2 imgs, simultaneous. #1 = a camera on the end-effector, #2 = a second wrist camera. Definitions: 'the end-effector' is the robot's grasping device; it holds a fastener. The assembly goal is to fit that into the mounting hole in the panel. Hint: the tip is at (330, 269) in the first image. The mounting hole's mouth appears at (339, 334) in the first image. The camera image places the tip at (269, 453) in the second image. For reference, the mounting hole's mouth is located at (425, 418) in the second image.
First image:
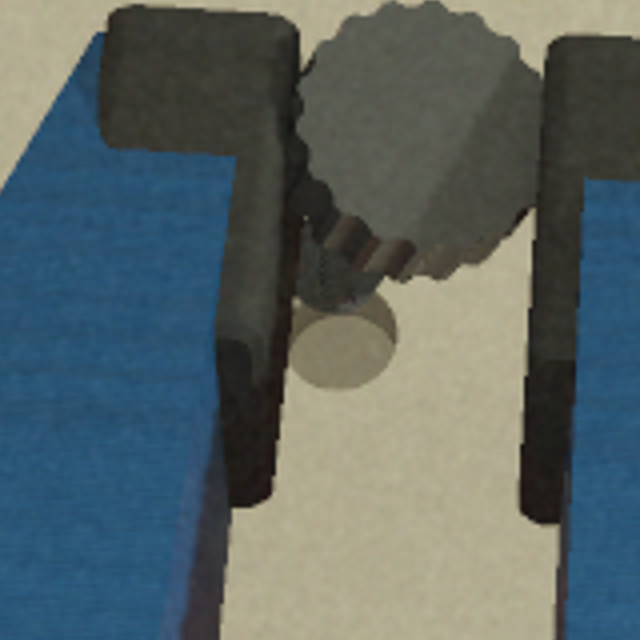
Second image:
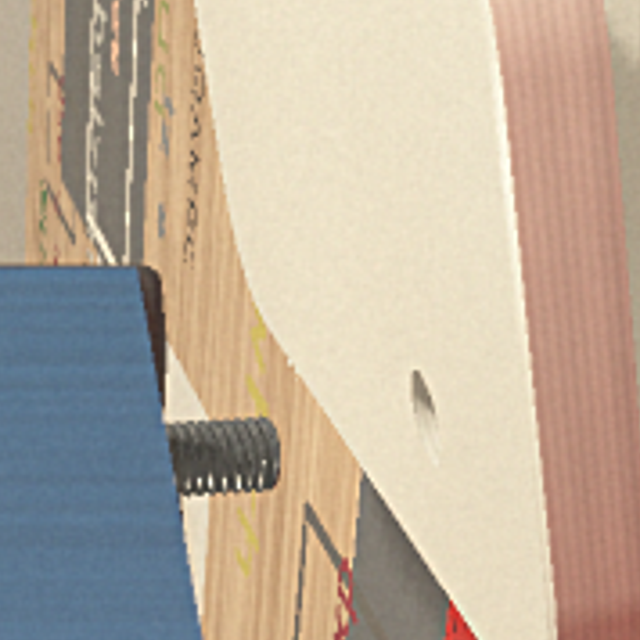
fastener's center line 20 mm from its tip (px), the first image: (423, 131)
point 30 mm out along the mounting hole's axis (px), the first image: (314, 126)
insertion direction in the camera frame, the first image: [-0.06, 0.31, 0.95]
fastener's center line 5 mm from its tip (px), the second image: (195, 458)
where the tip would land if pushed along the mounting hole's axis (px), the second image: (425, 418)
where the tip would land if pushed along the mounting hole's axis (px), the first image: (338, 333)

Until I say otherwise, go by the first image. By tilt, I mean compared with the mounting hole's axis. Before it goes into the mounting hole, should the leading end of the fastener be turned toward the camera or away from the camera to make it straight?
toward

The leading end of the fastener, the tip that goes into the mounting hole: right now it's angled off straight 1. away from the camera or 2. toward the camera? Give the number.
1

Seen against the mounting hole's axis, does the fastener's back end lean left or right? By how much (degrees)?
right, 14 degrees

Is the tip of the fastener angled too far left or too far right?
Too far left
